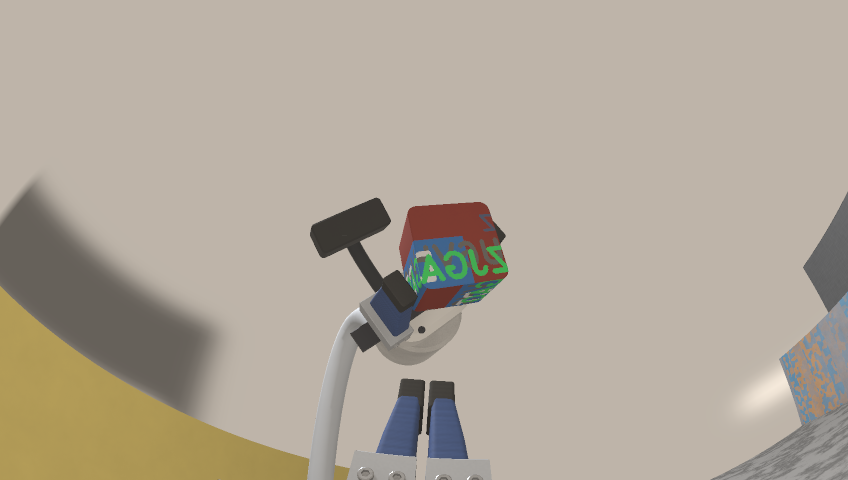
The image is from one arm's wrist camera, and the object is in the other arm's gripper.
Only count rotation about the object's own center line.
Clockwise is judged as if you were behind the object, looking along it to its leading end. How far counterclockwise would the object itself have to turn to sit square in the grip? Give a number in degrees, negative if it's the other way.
-26
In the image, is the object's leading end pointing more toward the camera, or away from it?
toward
